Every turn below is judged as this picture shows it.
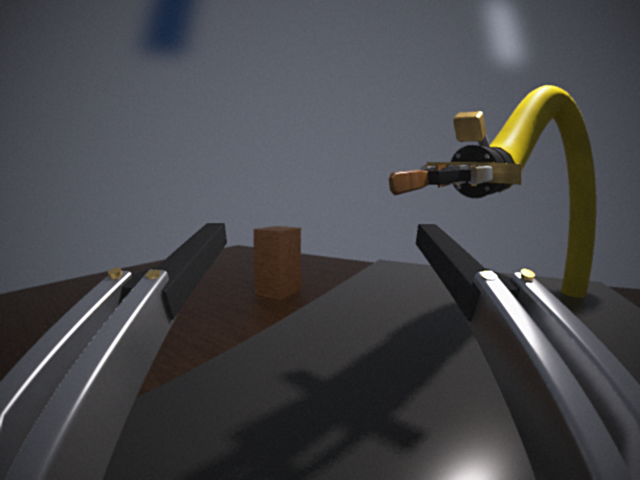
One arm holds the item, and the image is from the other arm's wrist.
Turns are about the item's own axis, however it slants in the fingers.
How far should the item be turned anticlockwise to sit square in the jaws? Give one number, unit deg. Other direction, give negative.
-5
